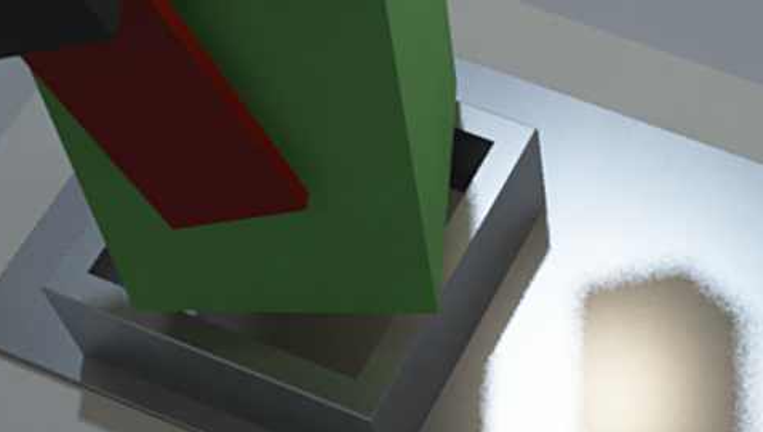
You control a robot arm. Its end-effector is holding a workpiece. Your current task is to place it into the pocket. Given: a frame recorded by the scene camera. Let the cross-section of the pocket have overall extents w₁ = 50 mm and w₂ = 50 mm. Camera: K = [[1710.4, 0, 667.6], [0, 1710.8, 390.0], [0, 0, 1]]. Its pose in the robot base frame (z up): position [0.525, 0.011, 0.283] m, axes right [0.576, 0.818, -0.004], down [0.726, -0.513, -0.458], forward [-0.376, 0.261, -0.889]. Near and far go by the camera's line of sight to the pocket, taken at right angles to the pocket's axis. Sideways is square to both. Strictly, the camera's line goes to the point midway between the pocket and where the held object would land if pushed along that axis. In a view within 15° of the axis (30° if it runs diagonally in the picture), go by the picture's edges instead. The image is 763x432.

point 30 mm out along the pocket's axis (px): [256, 96]
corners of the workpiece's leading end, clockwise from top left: [183, 86], [453, 90], [434, 312], [140, 309]

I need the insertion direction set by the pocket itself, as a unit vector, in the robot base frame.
[0.00, 0.00, -1.00]

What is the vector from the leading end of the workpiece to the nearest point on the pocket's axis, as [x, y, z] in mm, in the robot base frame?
[-1.8, -1.5, 0.0]
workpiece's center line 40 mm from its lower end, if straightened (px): [250, 39]

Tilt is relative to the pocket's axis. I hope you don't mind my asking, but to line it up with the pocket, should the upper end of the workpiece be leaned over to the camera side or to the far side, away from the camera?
Camera side

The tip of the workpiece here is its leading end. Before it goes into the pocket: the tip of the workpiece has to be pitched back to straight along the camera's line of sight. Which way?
Away from the lens
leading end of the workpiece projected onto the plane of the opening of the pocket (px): [308, 208]

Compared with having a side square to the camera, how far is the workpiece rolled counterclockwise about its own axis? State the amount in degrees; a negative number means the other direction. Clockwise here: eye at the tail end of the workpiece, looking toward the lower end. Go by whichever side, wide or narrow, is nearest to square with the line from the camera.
-17.5

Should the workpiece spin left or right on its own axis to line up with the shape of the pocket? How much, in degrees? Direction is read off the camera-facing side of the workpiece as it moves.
left, 23.4°

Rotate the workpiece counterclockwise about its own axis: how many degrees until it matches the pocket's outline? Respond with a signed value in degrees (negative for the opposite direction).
-23.4
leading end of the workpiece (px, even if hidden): [303, 195]
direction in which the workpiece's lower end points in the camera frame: [-0.02, 0.52, 0.85]

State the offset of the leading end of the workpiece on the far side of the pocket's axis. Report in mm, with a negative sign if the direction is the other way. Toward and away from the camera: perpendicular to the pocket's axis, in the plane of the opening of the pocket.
-1

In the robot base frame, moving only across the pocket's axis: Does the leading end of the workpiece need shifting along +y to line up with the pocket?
no

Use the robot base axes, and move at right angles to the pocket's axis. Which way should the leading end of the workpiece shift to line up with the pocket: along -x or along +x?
-x
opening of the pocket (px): [295, 205]

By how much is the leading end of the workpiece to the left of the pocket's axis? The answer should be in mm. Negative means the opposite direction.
-2
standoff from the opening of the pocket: 4 mm

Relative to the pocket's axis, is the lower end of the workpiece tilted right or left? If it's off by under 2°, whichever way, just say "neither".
left

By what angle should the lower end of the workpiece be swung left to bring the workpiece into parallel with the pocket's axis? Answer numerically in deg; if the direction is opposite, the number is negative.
-2.8
